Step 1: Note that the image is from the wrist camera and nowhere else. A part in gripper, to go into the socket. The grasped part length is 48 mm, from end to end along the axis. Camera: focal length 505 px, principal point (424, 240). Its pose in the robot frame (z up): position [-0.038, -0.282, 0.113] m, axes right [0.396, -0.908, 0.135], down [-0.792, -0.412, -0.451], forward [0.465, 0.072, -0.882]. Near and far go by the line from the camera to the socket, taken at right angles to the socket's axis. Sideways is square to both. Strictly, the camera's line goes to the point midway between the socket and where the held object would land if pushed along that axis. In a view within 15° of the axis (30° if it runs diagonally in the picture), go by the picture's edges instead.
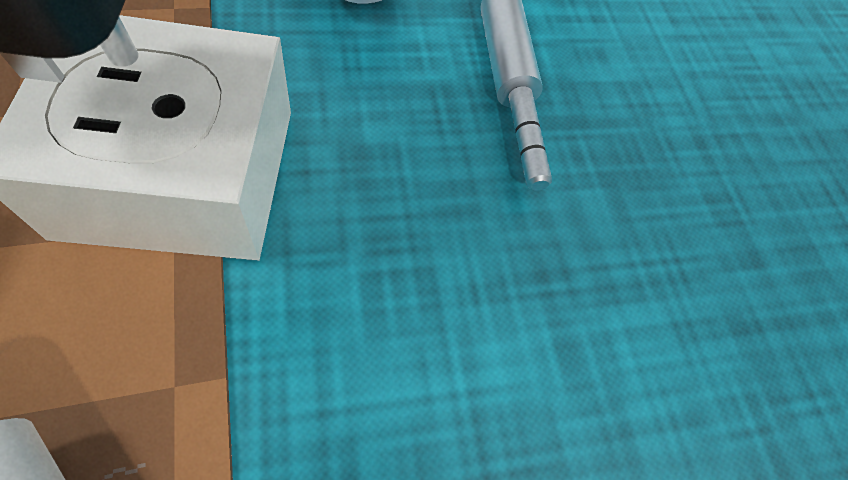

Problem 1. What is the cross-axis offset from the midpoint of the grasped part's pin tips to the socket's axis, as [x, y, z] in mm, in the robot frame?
[1.0, -4.2, 0.0]

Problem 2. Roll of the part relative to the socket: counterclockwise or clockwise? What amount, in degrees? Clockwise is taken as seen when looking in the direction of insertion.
0.0°

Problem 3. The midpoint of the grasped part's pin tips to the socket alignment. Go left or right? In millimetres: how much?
3 mm right

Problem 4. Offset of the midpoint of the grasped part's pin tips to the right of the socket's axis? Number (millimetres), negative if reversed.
-3

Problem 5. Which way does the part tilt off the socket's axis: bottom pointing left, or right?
Right

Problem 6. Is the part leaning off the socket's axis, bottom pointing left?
No

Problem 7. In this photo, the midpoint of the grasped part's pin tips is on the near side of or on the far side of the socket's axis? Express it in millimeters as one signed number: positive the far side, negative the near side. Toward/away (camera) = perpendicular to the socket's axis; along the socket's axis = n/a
3

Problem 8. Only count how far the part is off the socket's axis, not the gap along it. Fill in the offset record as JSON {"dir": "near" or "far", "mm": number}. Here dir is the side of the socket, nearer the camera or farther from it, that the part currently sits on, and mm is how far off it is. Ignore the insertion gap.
{"dir": "far", "mm": 3}

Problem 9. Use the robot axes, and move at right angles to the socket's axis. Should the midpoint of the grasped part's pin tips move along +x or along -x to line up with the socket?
+x

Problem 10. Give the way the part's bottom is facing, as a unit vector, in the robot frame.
[0.06, 0.03, -1.00]

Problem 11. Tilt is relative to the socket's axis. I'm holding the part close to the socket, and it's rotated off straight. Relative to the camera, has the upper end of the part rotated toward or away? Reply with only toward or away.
toward
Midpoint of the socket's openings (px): (136, 102)
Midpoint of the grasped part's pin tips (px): (88, 53)
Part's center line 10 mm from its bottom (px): (58, 6)
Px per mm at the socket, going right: 5.7
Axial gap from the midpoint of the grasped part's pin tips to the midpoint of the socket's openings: 11 mm
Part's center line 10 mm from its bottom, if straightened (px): (59, 2)
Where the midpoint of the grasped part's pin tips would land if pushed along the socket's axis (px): (114, 97)
